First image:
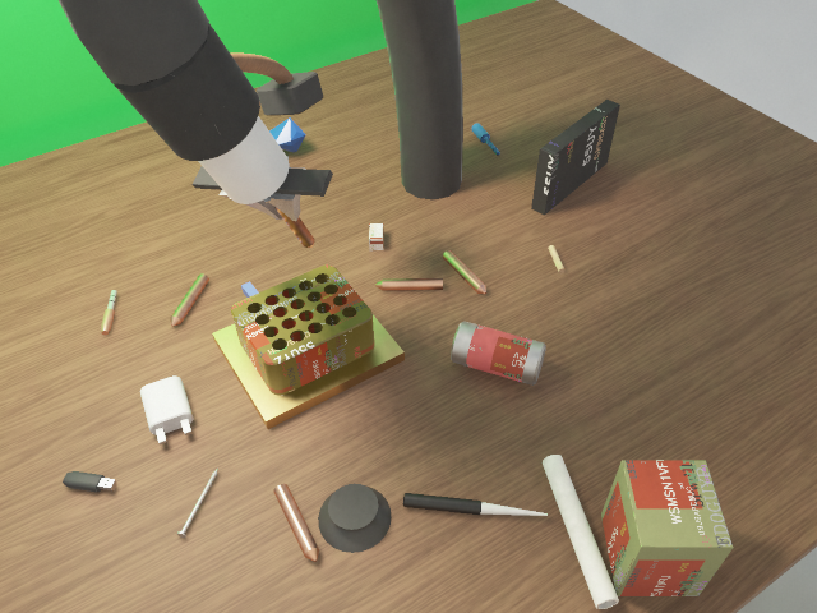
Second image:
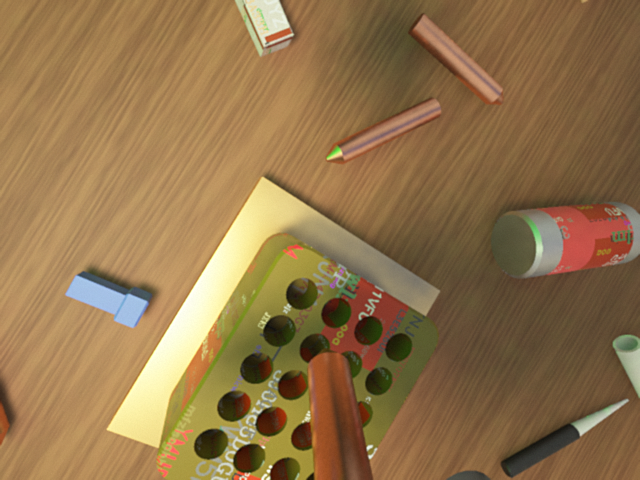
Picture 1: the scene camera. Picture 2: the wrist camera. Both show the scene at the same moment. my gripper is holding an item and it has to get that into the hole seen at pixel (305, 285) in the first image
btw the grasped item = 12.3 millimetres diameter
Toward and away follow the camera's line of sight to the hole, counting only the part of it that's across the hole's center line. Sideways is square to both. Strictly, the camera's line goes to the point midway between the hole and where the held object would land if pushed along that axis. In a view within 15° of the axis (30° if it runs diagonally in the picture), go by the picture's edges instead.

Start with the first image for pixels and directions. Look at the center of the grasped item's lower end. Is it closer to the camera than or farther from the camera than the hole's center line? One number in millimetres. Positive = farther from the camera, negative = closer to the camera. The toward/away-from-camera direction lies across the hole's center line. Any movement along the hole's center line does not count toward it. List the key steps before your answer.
The first image: leading end at (311, 246), hole at (305, 285)
The second image: leading end at (326, 351), hole at (279, 331)
Let g be the gap along the axis, d the offset away from the first image's camera, and s the offset to the right in the first image
s ≈ 11.1 mm
In the first image it looks 34.4 mm out along the axis: 0.72 g + 0.7 d - 0.01 s = 34.4
In the second image it looks 11.6 mm out along the axis: 0.39 g - 0.9 d - 0.22 s = 11.6
Solving: g = 44.4 mm, d = 3.6 mm
=> 3.6

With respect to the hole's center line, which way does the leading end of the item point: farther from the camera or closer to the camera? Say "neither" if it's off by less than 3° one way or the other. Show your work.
Leading end at (311, 246)
30 mm back along its center line: (297, 227)
If it were straight, that would be at (308, 221)
The difference has a component of 3.1 px closer to the camera
At about 0.72 px/mm, that's 3.1 / 0.72 = 4.3 mm
Its rear end leans asin(4.3 / 30) = 8° that way, so its leading end points farther from the camera
=> Farther

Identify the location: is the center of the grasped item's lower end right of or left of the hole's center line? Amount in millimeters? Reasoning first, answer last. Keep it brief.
Leading end at (311, 246), hole at (305, 285)
Gap along the axis ≈ 44.6 mm
Pushed straight in, it lands at (317, 281)
Its miss has a component of 11.7 px right
Scale that way ≈ 1.05 px/mm
Offset = 11.7 / 1.05 = 11.1 mm
=> 11.1 mm right

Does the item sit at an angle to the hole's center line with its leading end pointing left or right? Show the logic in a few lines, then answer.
Leading end at (311, 246)
30 mm back along its center line: (297, 227)
If it were straight, that would be at (308, 221)
The difference has a component of 11.0 px left
At about 1.14 px/mm, that's 11.0 / 1.14 = 9.6 mm
Its rear end leans asin(9.6 / 30) = 19° that way, so its leading end points right
=> Right

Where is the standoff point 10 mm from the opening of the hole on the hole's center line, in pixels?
(304, 278)

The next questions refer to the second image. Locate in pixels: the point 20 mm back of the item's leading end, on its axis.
(333, 405)

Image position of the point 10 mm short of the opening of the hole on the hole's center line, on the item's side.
(283, 340)

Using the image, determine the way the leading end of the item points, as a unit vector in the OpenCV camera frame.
[-0.09, -0.43, 0.90]

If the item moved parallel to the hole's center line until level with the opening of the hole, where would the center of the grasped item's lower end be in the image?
(295, 307)
